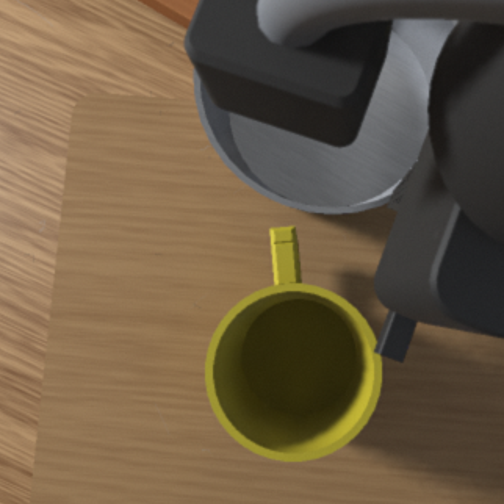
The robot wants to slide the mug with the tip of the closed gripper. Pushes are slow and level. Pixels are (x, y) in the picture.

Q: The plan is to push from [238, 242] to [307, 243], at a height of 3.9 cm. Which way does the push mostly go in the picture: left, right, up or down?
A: right

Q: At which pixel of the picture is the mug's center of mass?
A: [296, 349]

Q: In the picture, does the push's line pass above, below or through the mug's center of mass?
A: Above it

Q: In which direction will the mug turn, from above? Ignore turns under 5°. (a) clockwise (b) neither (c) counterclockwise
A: a
